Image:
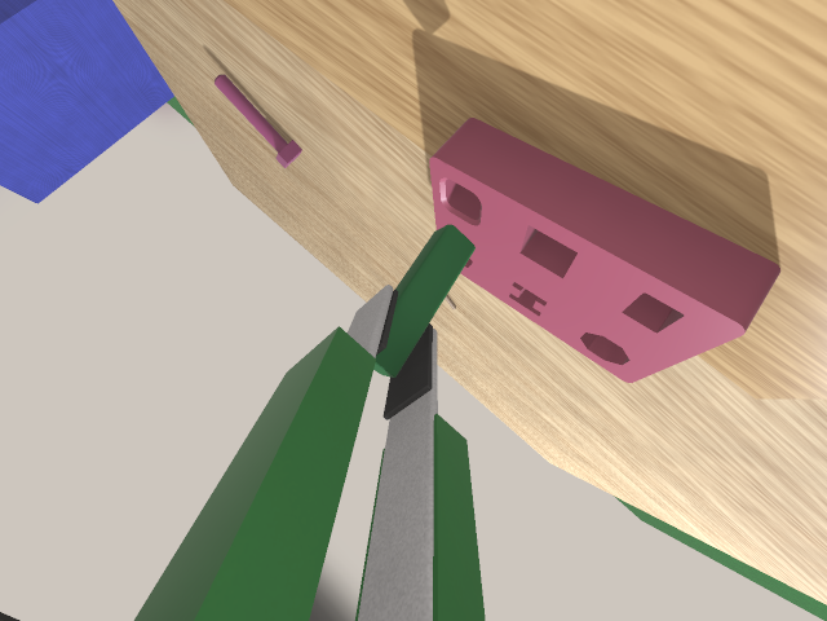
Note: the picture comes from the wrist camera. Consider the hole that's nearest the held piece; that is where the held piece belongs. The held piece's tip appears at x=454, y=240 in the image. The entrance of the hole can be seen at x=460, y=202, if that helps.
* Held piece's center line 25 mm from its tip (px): x=426, y=283
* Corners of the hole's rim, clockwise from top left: x=442, y=178, x=478, y=198, x=476, y=225, x=444, y=206
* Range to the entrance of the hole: 18.8 cm
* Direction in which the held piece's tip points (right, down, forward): [0.52, -0.80, 0.32]
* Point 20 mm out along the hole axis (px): x=434, y=231
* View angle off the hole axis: 60.6 deg
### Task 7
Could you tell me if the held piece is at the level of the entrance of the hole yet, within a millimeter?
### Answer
No
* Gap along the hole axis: 22.3 mm
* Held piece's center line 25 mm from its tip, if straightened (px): x=419, y=280
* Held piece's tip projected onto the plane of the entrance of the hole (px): x=484, y=206
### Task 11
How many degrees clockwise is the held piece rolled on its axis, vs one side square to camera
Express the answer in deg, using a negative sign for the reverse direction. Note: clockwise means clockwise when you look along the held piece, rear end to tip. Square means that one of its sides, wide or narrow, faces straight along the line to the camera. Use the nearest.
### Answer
18.7
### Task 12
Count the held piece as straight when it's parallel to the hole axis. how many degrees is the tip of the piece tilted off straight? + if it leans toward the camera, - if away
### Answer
-6.8°
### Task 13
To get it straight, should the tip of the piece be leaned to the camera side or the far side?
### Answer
Lean it 6.8° to the camera side.
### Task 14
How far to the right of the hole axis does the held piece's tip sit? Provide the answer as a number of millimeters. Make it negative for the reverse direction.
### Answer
9.5
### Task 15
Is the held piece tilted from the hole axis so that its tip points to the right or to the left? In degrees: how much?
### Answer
6.9 deg left
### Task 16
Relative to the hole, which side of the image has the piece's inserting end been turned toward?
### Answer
Left
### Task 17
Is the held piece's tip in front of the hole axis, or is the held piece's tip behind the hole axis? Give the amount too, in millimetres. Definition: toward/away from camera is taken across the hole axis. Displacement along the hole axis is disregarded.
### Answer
12.6 mm in front
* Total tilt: 9.7 deg
